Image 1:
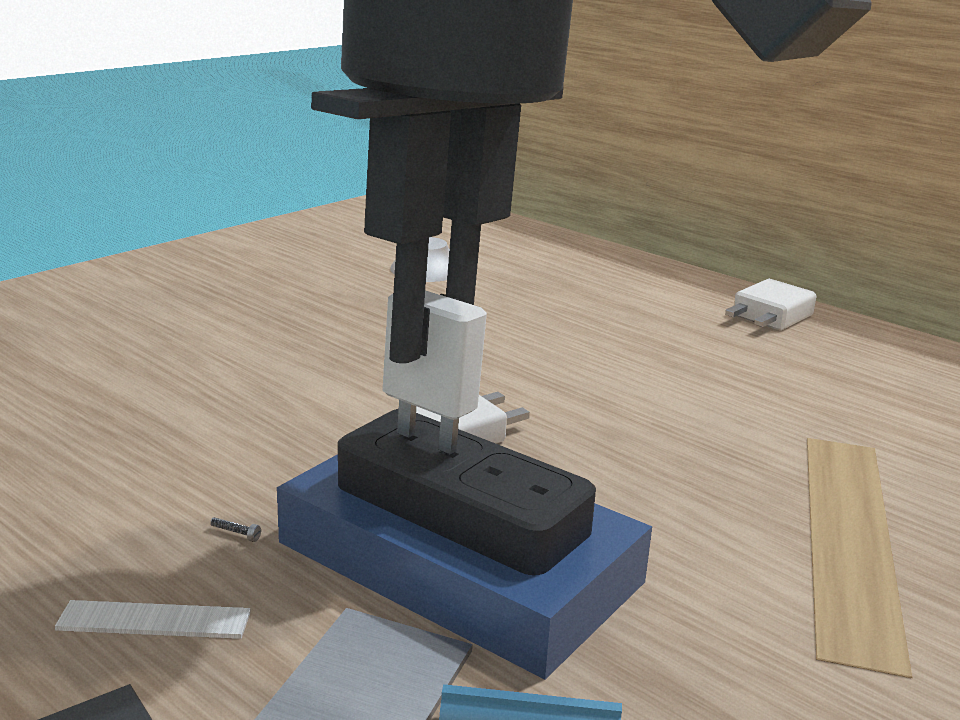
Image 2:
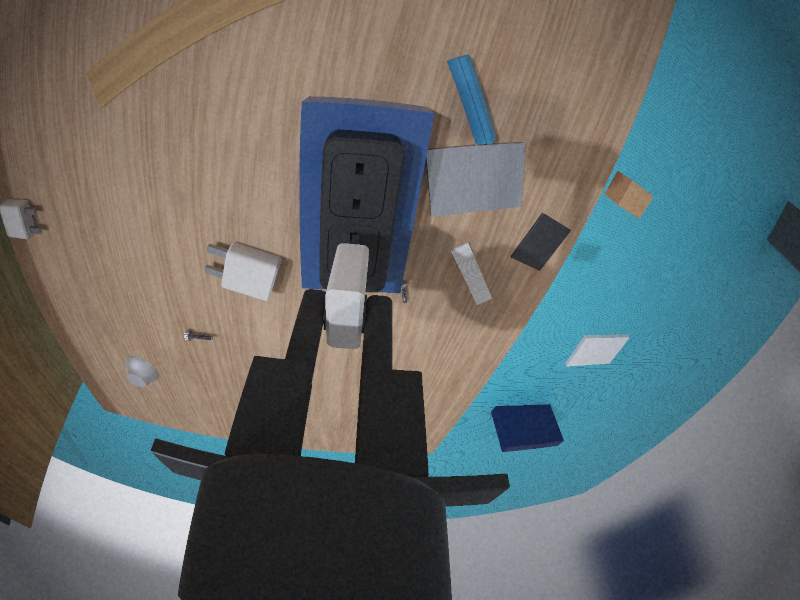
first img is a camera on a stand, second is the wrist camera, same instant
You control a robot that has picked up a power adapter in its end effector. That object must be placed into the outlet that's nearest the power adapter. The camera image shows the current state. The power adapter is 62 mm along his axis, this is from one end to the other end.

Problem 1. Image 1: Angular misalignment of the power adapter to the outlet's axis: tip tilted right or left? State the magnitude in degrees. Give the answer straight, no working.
left, 3°
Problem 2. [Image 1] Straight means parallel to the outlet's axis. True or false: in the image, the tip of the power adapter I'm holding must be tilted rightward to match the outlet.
True
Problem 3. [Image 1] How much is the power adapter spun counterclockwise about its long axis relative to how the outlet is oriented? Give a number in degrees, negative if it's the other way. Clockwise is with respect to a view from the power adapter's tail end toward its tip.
+1
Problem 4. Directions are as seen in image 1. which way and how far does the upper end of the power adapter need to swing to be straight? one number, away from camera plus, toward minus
-3°
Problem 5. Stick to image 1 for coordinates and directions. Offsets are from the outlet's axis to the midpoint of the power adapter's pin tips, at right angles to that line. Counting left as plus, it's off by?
1.1 mm
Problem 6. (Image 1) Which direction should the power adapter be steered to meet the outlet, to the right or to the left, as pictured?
It should be steered to the right.
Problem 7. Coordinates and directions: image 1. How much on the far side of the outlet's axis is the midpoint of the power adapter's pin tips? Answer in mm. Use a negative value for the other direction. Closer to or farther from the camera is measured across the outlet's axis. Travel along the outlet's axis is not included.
-0.9
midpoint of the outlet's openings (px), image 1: [428, 444]
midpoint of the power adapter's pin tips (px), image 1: [426, 443]
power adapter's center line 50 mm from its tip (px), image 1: [434, 330]
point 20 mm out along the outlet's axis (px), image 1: [429, 402]
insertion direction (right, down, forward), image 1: [-0.04, 0.91, 0.41]
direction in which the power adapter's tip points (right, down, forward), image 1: [-0.09, 0.93, 0.36]
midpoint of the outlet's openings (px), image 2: [352, 252]
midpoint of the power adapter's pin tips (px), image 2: [354, 253]
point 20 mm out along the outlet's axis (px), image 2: [351, 270]
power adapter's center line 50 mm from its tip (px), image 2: [346, 307]
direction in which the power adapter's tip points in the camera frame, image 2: [-0.01, -0.65, 0.76]
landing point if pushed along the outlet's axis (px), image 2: [354, 252]
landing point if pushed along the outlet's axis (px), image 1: [426, 445]
